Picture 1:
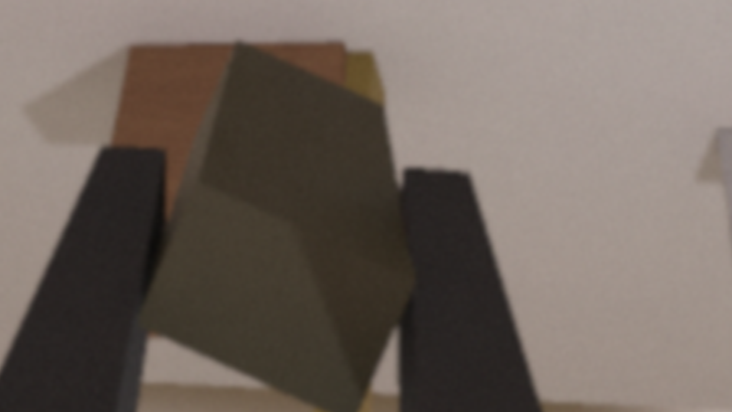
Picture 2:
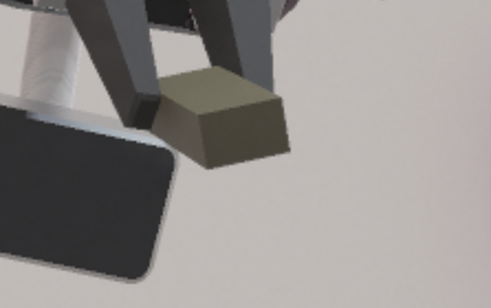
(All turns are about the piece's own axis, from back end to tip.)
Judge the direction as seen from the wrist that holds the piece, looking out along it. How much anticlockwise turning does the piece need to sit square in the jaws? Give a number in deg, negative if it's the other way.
20
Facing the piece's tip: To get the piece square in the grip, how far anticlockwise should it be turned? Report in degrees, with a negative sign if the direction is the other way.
-20
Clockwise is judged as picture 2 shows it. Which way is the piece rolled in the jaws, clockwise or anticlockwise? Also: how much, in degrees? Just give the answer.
anticlockwise, 20°
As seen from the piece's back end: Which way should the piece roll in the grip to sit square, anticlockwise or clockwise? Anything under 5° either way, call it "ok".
anticlockwise
